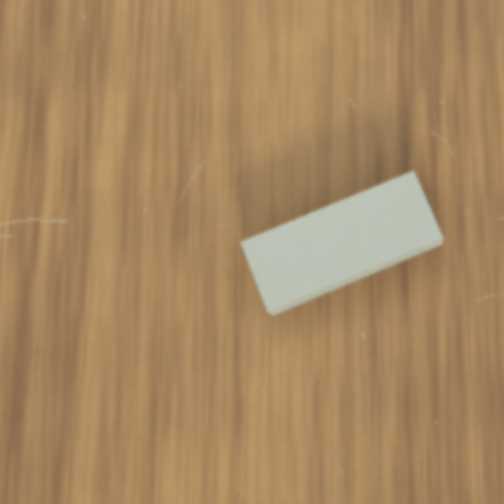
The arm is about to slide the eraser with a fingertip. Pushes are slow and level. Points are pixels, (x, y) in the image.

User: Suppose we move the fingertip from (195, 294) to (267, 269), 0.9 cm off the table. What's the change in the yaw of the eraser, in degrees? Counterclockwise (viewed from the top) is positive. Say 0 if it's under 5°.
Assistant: 0
